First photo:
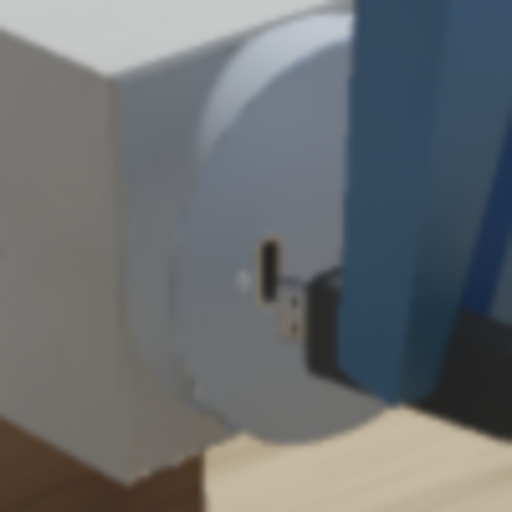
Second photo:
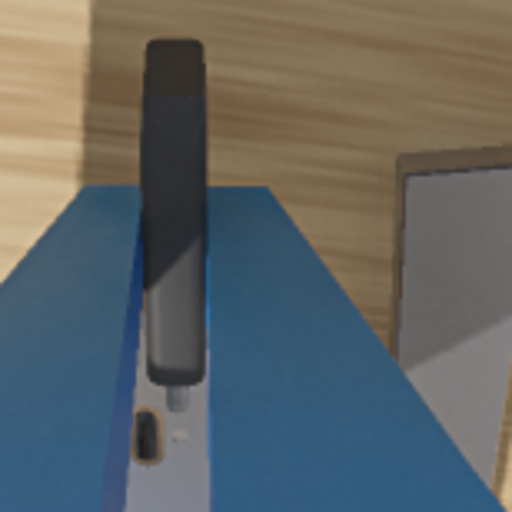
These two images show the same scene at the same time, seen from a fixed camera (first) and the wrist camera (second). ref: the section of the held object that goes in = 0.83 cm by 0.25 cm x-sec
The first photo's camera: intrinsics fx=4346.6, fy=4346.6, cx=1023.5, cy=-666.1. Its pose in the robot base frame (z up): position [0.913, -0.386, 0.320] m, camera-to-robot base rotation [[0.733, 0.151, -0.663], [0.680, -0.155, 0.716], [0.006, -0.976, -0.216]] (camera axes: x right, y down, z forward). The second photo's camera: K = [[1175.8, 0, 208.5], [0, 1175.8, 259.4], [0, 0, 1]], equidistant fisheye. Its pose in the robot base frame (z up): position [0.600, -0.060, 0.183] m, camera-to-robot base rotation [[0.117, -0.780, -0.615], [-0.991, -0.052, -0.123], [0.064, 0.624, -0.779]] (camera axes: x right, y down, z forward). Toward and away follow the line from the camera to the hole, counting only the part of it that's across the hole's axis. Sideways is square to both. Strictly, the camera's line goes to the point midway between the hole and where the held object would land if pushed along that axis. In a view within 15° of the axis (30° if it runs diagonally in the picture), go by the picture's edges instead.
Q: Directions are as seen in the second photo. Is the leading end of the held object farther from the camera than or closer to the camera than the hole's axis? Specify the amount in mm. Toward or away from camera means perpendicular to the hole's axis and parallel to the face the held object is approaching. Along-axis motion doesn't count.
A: 1.7 mm farther

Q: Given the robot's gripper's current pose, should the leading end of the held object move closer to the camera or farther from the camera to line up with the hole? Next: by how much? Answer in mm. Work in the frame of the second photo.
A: 1.7 mm closer

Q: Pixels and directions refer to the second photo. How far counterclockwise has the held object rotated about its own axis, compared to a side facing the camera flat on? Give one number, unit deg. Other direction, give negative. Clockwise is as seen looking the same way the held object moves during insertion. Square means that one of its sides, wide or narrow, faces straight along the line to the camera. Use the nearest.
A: -1

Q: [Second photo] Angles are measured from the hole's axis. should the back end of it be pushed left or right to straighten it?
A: right

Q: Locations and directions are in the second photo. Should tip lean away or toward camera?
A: toward
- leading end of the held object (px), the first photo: [283, 306]
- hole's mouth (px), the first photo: [269, 272]
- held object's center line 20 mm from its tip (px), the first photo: [397, 345]
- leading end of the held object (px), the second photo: [177, 389]
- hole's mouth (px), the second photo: [146, 435]
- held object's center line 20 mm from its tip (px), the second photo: [175, 265]
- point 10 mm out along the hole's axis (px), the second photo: [153, 379]
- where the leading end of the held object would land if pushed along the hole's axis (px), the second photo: [171, 428]
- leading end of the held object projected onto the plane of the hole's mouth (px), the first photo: [249, 289]
